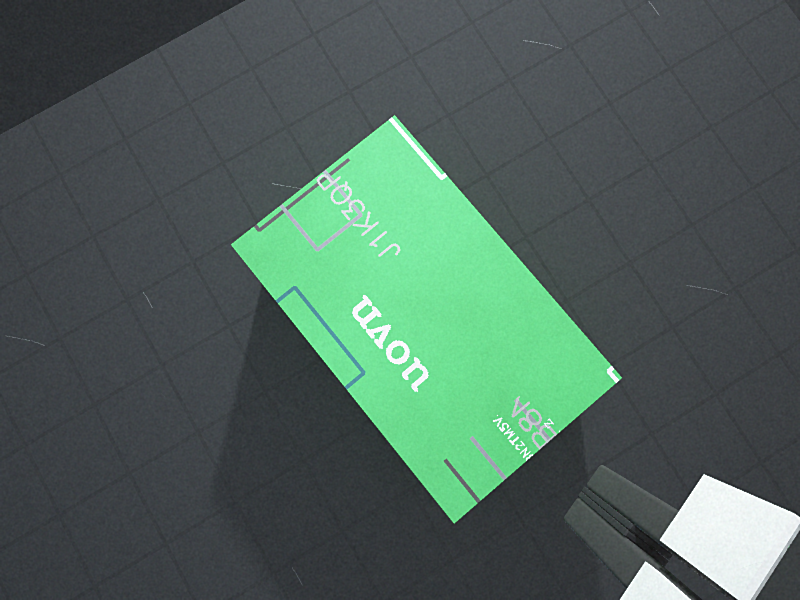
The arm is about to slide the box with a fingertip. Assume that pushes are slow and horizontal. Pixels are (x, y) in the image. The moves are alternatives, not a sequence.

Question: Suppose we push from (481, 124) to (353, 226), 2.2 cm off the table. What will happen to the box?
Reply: It slides, and turns counterclockwise by about 30° (seen from above).

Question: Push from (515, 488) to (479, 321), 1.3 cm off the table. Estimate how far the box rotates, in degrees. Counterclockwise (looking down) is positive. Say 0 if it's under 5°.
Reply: 20

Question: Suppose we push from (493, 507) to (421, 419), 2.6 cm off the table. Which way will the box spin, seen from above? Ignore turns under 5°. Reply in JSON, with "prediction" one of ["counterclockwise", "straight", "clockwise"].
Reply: {"prediction": "clockwise"}
